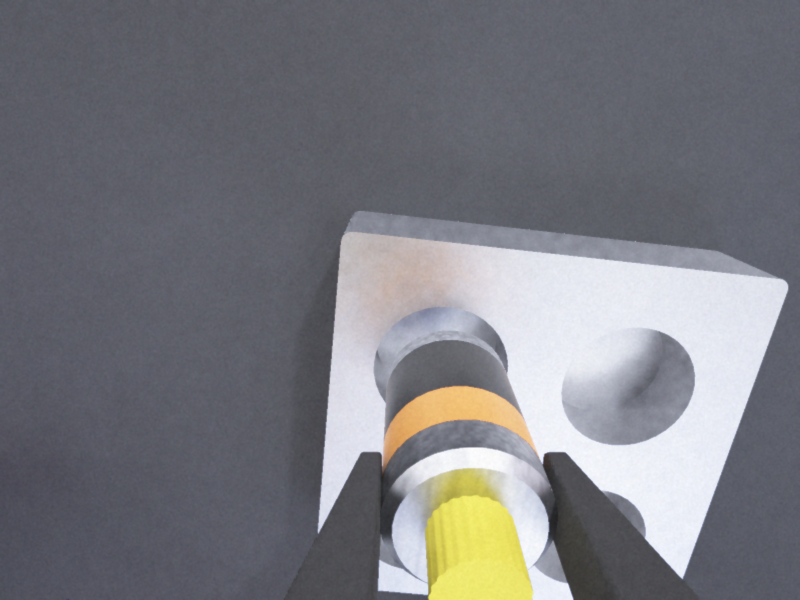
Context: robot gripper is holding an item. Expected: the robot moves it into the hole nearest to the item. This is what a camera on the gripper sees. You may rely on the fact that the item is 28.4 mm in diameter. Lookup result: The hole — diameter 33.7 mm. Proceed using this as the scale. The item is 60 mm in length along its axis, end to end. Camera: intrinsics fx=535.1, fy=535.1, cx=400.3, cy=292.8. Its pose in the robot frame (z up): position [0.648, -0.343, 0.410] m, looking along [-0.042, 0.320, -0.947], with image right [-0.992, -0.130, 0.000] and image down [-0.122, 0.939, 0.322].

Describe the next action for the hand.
It's lined up and straight, so guide it straight in.
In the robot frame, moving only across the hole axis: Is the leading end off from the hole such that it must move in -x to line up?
no
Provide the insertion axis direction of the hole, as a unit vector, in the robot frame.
[0.00, 0.00, -1.00]
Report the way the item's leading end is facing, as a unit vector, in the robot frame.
[0.00, -0.01, -1.00]
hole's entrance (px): x=440, y=369
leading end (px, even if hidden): x=445, y=381
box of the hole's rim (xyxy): [373, 306, 508, 427]
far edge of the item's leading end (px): x=452, y=424
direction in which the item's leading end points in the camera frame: [0.00, -0.33, 0.94]
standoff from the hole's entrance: 5 mm
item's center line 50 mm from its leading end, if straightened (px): x=471, y=538
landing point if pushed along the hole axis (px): x=444, y=371
